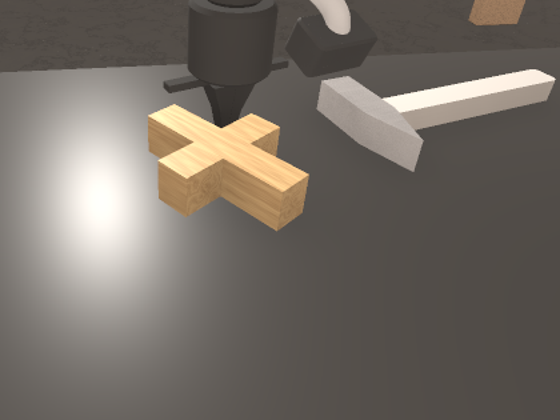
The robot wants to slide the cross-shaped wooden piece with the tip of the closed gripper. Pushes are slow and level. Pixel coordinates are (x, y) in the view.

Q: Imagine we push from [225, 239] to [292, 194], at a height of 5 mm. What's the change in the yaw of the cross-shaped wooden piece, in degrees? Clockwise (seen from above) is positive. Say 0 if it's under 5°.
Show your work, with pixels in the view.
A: In the view, it goes mostly right.
The center of mass is at [220, 161]. Projected to the push's height, it's at [220, 174].
The push's line passes below the center of mass.
Pushing right, below the center of mass, turns it counterclockwise.
Answer: -33
